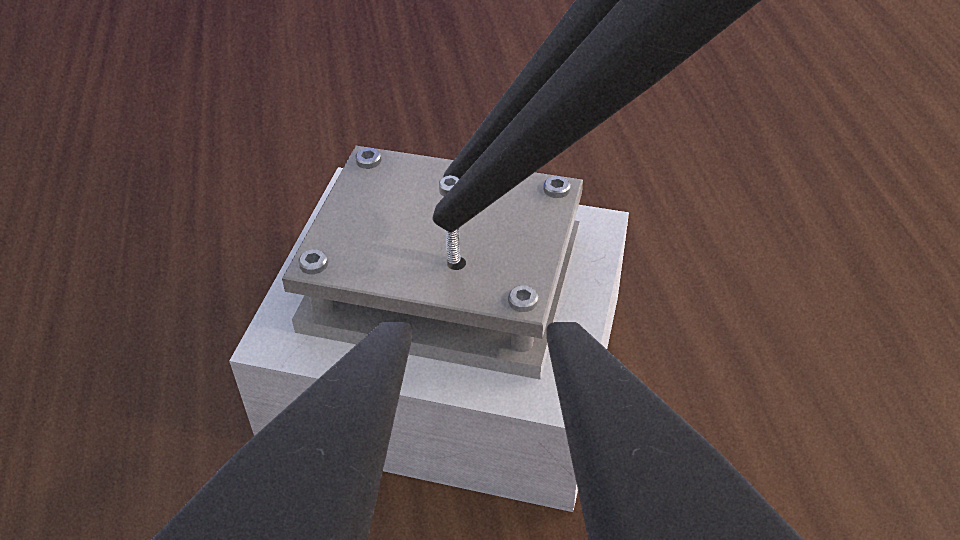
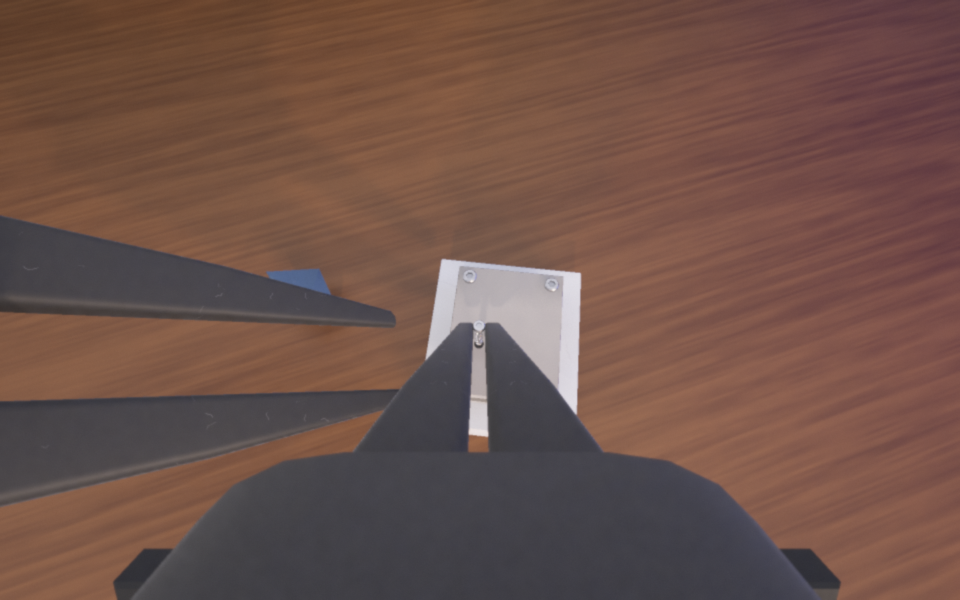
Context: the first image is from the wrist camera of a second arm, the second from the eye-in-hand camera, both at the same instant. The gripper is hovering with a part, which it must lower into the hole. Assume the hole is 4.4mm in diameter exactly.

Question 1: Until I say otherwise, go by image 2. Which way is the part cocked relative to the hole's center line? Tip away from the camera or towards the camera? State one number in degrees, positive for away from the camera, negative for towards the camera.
0

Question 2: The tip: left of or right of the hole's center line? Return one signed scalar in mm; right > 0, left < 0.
0.1

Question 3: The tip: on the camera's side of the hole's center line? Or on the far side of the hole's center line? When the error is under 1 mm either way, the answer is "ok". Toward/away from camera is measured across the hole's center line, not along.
ok

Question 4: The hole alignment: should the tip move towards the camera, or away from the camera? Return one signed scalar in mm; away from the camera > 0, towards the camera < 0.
-0.6
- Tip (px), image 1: [453, 259]
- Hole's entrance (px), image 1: [456, 263]
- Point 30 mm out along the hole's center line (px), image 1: [451, 158]
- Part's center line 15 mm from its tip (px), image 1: [451, 209]
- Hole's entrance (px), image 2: [478, 343]
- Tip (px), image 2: [479, 341]
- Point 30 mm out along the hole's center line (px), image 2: [478, 321]
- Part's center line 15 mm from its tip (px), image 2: [479, 331]
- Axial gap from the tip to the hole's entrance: 1.0 mm
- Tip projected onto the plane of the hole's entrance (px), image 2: [479, 342]
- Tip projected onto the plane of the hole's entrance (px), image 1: [453, 262]

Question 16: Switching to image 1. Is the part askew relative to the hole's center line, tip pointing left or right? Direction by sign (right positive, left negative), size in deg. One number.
0
